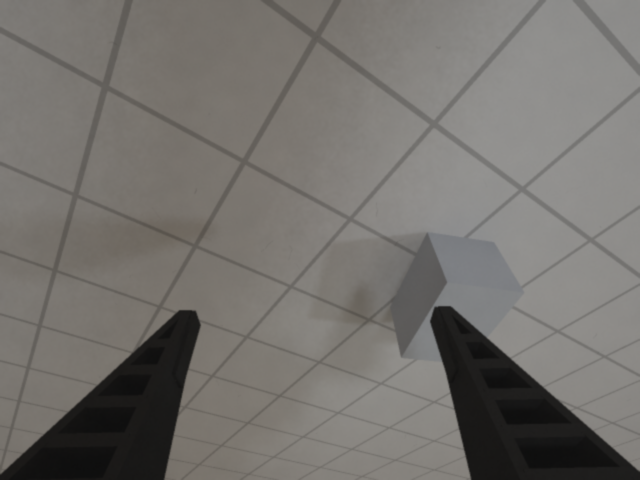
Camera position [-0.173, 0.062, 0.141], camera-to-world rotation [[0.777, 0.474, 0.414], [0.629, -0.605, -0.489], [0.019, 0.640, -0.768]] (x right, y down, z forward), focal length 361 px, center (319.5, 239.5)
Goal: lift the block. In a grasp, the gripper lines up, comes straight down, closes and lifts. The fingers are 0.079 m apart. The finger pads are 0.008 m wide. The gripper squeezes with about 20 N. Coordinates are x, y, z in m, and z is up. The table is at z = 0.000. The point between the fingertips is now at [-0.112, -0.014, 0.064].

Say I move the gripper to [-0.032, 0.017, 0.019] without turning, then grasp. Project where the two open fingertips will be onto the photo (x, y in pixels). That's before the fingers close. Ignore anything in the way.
[402, 272] and [565, 270]

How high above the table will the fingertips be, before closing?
0.019 m

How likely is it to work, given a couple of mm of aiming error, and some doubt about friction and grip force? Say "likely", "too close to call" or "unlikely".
likely

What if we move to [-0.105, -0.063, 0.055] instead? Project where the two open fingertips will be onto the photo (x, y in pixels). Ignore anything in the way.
[164, 363] and [348, 359]

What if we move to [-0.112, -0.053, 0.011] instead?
[187, 271] and [345, 269]

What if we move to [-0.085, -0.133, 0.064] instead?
[139, 449] and [289, 445]

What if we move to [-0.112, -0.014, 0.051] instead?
[207, 289] and [422, 286]

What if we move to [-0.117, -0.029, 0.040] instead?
[182, 282] and [378, 279]

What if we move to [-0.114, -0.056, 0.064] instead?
[144, 368] and [345, 365]

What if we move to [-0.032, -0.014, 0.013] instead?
[357, 298] and [503, 296]
